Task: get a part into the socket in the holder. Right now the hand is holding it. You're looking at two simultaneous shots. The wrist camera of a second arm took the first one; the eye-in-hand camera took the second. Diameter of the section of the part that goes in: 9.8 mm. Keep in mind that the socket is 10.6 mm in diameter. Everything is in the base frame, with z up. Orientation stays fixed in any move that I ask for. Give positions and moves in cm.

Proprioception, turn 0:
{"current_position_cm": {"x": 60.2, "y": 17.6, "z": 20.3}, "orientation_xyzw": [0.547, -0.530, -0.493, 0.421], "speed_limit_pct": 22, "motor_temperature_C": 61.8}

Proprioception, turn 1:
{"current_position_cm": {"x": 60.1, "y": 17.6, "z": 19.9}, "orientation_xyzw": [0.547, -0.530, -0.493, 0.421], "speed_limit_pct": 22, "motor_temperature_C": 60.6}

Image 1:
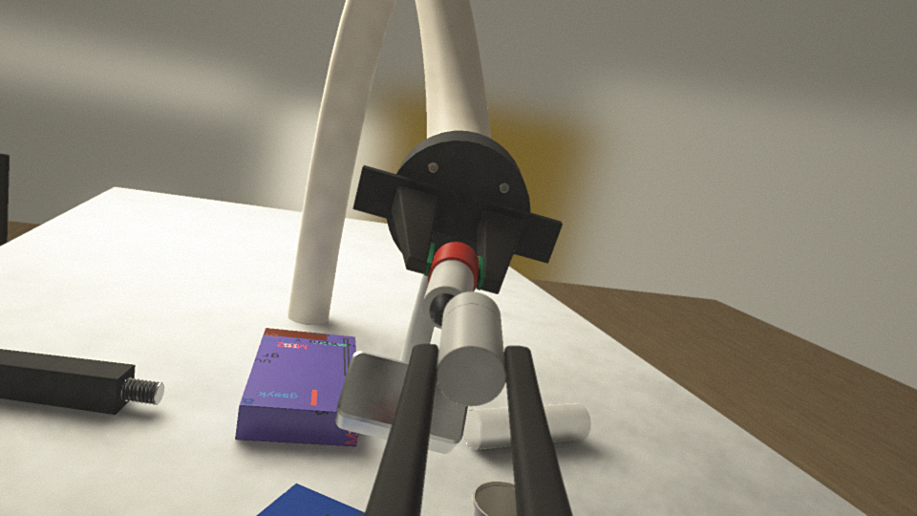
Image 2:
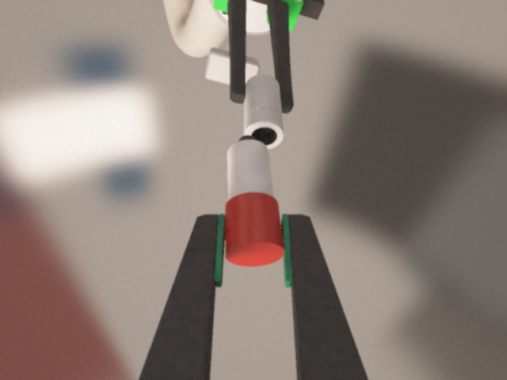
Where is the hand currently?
{"x": 60.1, "y": 17.6, "z": 19.9}

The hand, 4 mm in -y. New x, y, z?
{"x": 60.1, "y": 17.2, "z": 19.9}
